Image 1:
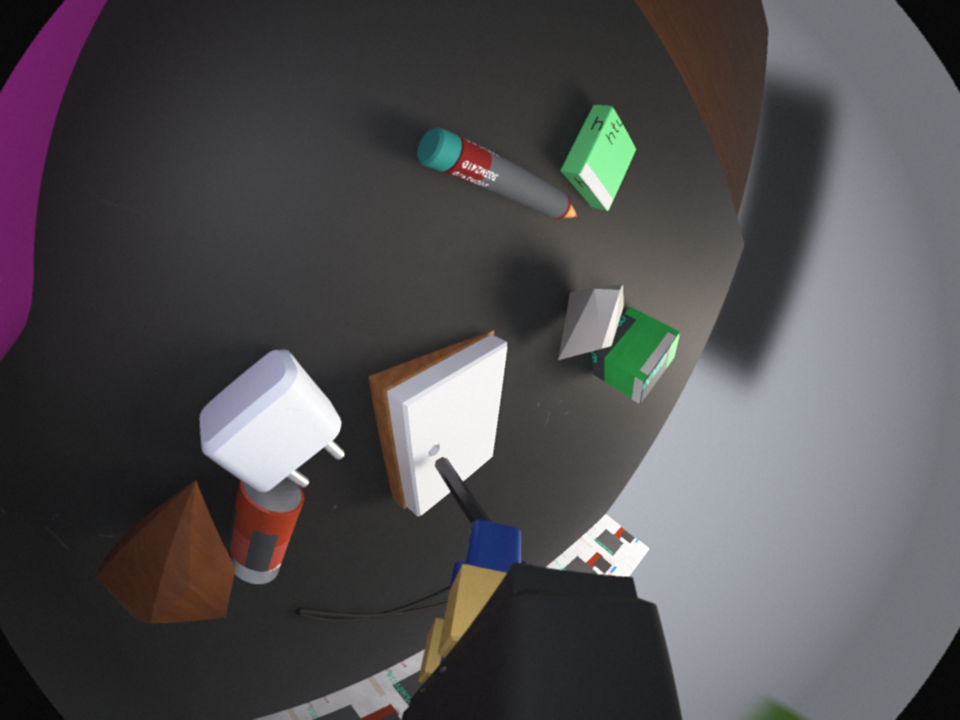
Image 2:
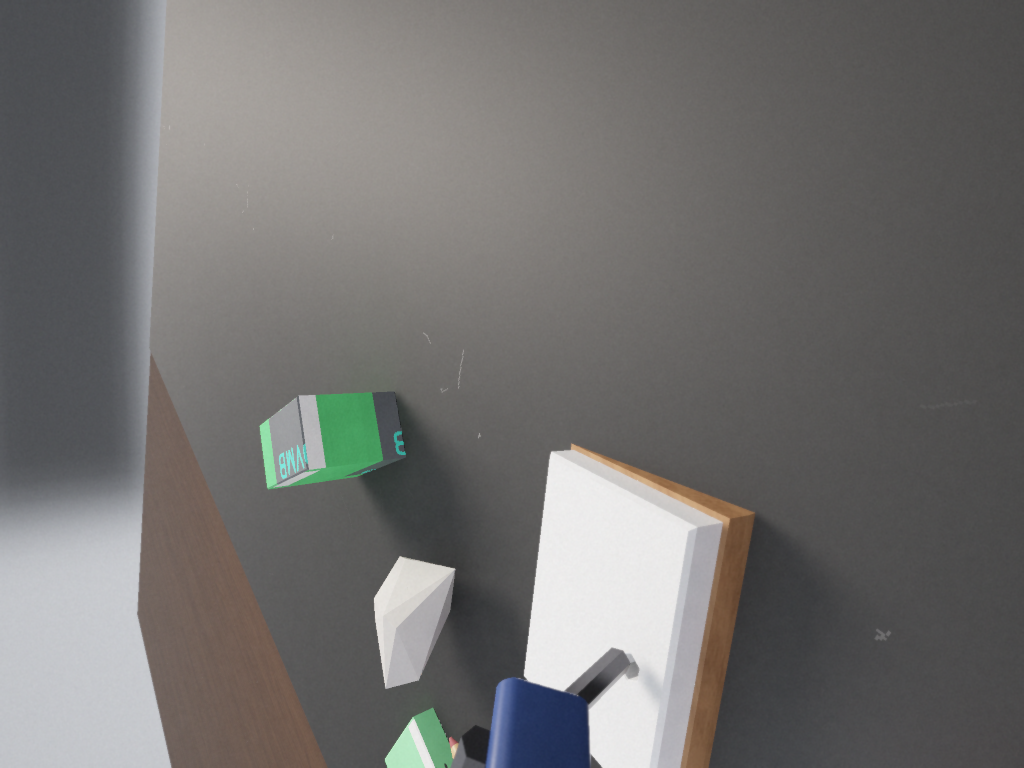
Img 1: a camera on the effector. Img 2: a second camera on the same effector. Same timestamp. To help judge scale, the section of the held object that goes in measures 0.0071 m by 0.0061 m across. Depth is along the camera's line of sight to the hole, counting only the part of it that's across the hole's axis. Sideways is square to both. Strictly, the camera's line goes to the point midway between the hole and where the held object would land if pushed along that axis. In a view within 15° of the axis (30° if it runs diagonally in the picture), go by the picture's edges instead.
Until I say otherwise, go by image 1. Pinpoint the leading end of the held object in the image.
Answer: [440, 461]

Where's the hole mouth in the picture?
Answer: [434, 450]

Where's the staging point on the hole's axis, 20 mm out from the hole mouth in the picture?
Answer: [466, 476]

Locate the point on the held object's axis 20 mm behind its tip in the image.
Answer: [461, 493]

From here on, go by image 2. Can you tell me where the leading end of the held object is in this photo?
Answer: [619, 658]

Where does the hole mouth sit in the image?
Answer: [629, 667]

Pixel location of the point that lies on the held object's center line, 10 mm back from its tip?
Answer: [599, 678]

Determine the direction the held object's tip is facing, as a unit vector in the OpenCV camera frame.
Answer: [0.65, -0.13, 0.75]

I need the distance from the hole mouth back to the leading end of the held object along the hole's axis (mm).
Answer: 4 mm

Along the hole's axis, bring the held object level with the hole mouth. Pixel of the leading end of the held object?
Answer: [631, 655]

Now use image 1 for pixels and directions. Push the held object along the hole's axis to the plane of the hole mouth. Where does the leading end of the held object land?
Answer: [434, 456]

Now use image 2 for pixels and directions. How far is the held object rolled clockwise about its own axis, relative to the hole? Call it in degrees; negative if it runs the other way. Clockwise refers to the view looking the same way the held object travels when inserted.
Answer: 16

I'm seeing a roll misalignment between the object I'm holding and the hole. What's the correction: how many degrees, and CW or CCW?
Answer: 16° CCW

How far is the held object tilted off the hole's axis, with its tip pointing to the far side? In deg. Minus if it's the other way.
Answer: 11

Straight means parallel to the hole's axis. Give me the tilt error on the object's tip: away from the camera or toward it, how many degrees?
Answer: Away from the camera, 11°

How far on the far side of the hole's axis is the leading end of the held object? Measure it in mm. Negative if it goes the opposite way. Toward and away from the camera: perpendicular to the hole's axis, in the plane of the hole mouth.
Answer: -3

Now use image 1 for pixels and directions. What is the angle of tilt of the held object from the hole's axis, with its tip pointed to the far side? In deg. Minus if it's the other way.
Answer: 13
